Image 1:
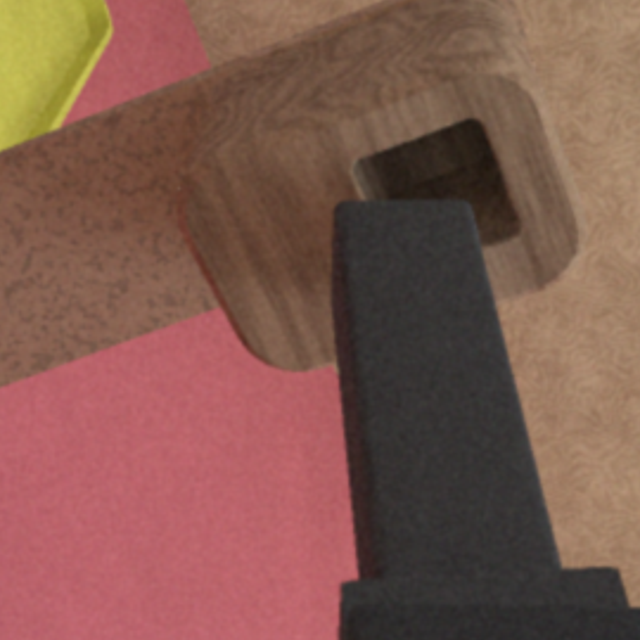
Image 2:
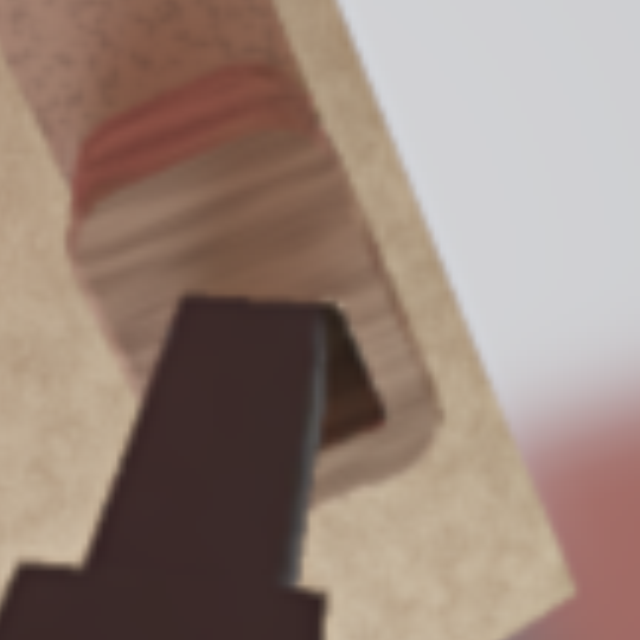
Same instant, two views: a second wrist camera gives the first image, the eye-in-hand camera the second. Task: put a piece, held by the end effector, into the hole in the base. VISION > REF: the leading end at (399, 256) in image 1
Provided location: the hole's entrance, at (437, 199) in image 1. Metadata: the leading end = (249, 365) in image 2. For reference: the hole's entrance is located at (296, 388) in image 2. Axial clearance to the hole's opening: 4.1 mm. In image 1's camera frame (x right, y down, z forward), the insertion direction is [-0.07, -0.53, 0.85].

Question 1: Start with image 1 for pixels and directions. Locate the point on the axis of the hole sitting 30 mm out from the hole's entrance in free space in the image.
(454, 314)
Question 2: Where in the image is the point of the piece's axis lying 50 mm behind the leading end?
(452, 567)
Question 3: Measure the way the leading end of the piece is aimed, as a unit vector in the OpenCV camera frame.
[-0.14, -0.68, 0.72]
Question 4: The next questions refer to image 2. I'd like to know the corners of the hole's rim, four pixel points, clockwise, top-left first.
(201, 355), (337, 298), (390, 421), (257, 474)
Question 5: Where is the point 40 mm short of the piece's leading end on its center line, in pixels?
(203, 557)
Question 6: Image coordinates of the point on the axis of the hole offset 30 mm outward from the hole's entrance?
(330, 505)
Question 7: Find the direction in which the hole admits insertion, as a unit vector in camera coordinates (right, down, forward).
[-0.01, -0.34, 0.94]
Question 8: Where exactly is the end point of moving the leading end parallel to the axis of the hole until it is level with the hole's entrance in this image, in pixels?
(246, 352)
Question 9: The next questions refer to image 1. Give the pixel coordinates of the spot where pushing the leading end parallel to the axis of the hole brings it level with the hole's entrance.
(398, 241)
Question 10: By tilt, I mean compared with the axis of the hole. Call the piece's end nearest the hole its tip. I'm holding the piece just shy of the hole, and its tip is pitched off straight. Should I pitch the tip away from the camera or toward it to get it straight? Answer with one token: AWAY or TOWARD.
AWAY
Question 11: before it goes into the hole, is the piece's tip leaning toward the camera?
yes
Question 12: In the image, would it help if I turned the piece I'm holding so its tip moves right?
Yes
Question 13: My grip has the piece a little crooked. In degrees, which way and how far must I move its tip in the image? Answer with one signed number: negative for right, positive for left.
-3°
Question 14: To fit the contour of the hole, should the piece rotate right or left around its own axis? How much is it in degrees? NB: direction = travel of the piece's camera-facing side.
left, 24 deg
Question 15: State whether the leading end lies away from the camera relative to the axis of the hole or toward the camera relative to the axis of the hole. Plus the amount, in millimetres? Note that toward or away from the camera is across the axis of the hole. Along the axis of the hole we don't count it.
away, 5.3 mm
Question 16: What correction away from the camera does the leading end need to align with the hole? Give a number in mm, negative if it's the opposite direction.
-5.3
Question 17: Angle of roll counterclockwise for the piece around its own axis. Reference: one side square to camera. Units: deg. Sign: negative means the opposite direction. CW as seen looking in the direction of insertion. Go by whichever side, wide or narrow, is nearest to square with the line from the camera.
-11
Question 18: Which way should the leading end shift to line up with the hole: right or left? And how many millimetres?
right, 5.7 mm
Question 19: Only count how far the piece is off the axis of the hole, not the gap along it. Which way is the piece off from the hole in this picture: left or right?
left
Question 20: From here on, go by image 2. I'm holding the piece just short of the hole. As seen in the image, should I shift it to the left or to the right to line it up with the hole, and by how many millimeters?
To the right, 4.7 mm
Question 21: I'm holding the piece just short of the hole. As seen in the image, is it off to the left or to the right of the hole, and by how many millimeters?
To the left, 4.7 mm
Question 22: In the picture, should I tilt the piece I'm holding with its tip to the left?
Yes
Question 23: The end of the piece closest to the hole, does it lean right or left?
It leans right.
